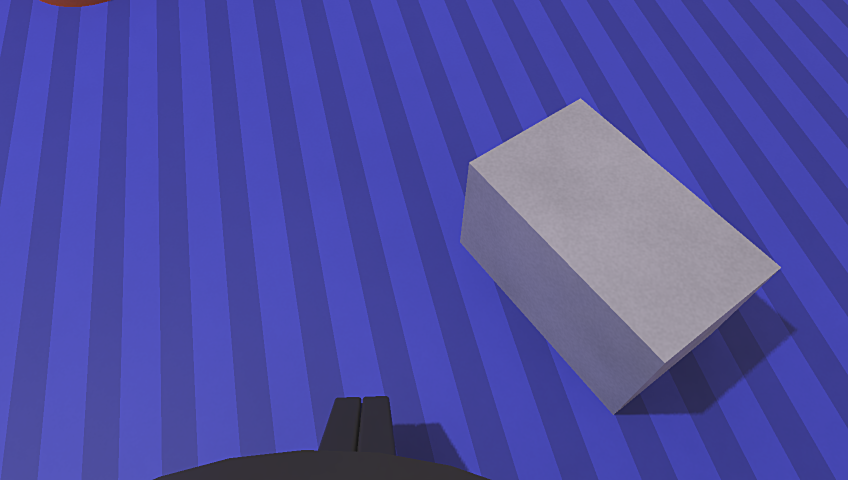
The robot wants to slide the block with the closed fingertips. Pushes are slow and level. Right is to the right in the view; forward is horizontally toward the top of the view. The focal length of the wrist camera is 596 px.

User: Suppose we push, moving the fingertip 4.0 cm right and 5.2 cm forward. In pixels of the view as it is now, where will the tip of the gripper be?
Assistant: (533, 215)

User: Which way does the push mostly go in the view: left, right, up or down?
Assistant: up

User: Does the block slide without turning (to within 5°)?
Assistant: No.

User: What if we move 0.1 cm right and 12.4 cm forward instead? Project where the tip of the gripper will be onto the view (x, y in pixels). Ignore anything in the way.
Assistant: (387, 26)
